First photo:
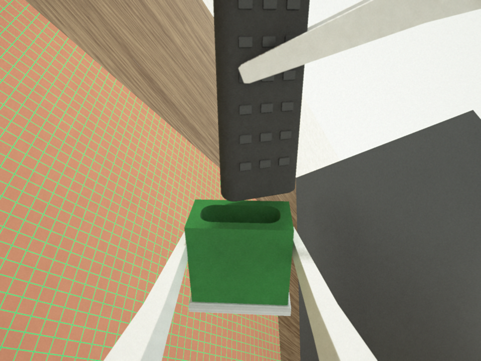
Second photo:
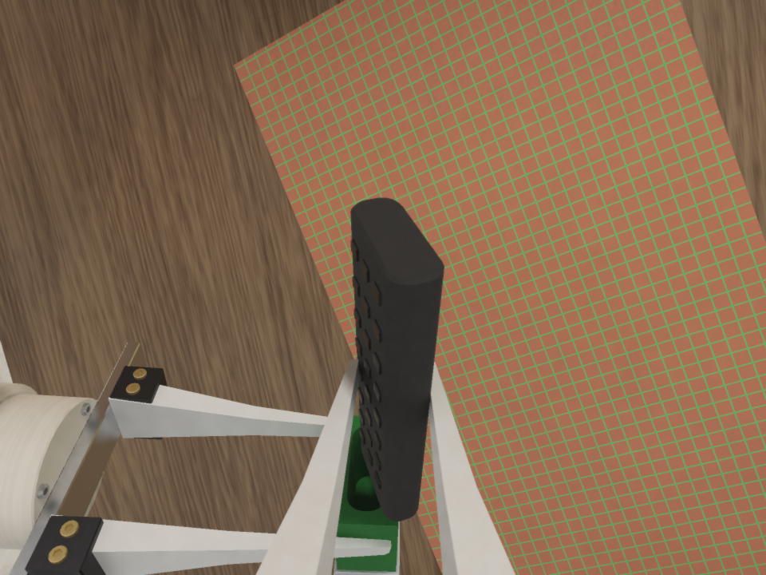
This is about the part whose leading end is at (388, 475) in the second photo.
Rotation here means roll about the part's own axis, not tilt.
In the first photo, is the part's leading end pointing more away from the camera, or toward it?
away
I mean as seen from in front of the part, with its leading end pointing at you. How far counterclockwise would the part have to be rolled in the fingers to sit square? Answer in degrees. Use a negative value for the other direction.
21
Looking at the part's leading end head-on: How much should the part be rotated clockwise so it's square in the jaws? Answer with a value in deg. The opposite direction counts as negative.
-21
